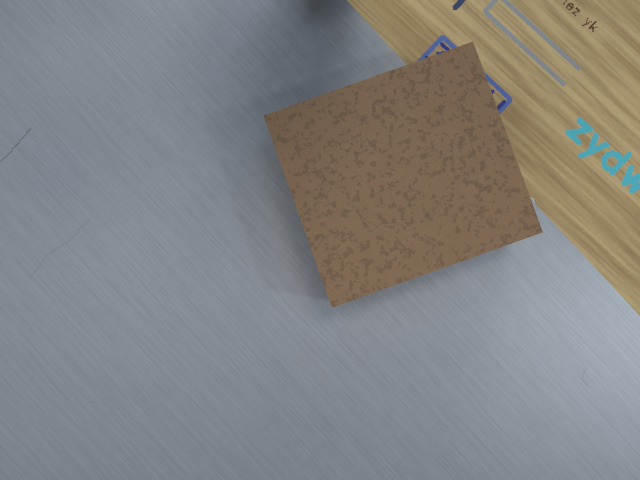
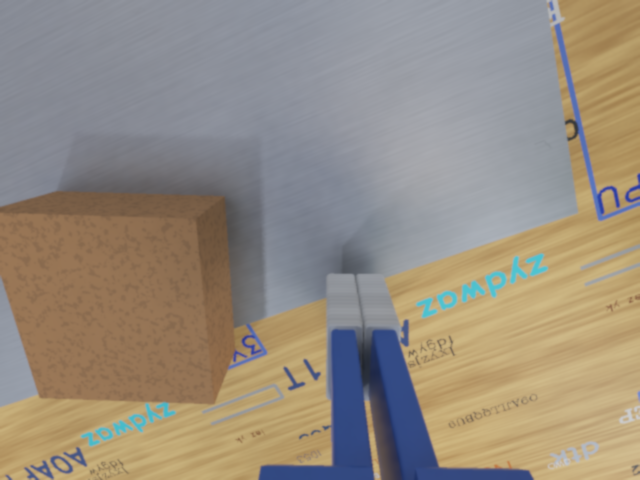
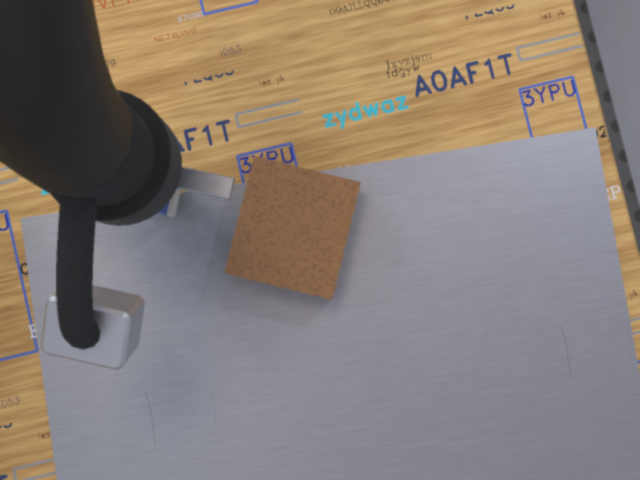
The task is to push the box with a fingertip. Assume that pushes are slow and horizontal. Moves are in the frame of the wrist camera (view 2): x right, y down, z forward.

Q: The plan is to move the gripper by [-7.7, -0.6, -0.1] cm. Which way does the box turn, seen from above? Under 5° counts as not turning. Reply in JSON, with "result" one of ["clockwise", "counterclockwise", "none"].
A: {"result": "none"}

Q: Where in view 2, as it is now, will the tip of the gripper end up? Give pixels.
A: [142, 288]

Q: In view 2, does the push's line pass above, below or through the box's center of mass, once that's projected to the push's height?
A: Through it
